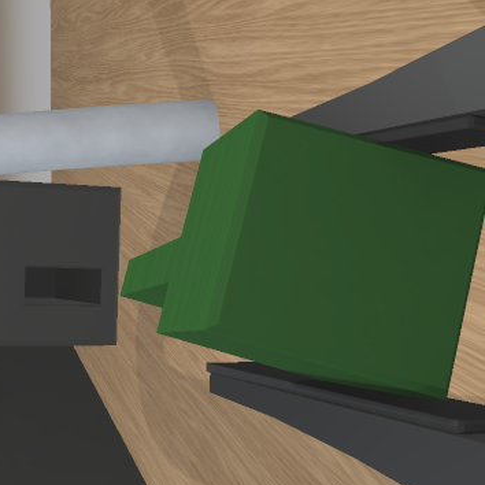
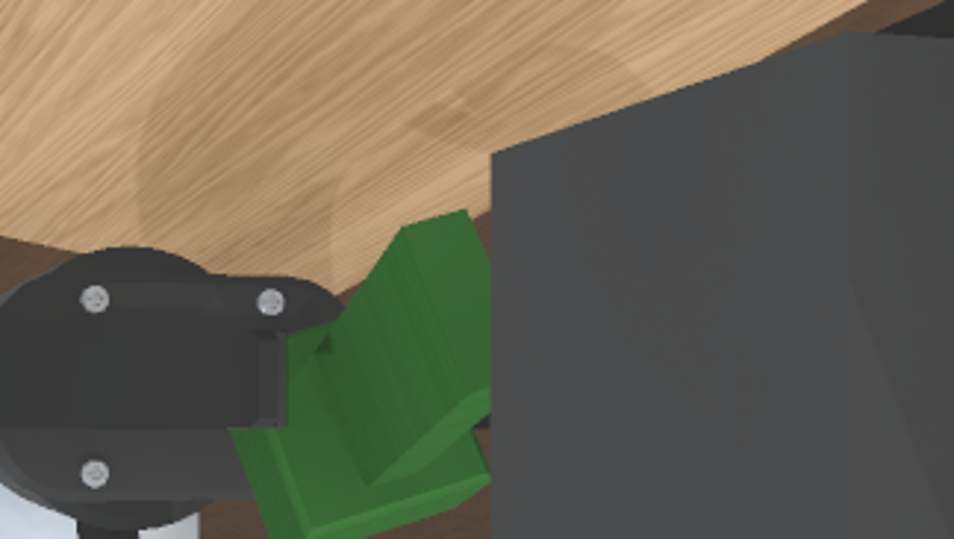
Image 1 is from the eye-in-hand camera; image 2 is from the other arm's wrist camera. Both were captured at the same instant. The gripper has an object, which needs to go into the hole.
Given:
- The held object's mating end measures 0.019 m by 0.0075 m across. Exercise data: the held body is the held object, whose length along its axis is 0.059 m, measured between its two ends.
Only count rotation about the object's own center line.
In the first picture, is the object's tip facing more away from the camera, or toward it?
Away
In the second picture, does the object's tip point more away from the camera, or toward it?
Toward
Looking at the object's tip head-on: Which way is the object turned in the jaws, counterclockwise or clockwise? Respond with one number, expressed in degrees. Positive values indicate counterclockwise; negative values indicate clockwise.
14.6
